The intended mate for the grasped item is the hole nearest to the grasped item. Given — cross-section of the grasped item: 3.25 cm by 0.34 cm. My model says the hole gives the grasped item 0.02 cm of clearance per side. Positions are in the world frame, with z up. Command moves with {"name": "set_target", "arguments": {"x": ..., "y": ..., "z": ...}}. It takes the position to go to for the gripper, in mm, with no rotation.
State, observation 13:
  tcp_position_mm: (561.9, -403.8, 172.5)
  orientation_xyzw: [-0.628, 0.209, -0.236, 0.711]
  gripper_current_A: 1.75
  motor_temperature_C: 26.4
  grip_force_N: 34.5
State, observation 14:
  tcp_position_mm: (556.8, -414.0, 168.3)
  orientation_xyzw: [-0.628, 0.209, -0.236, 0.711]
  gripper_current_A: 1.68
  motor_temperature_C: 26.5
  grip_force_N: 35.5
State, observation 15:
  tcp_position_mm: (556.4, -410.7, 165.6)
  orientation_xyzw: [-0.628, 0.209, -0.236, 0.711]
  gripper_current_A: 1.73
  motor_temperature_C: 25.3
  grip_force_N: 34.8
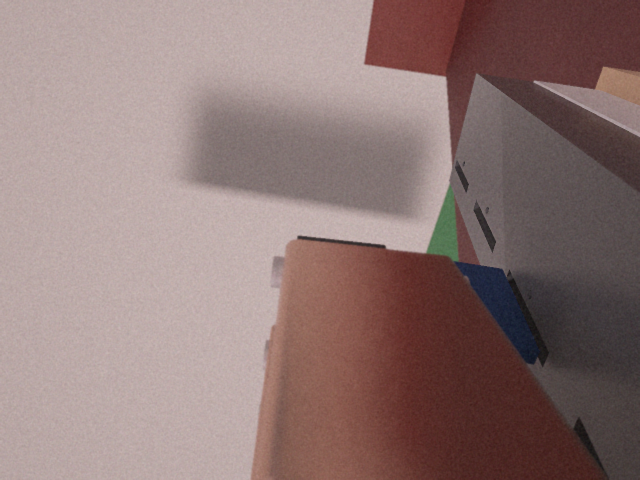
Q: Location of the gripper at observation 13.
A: (561.9, -403.8, 172.5)
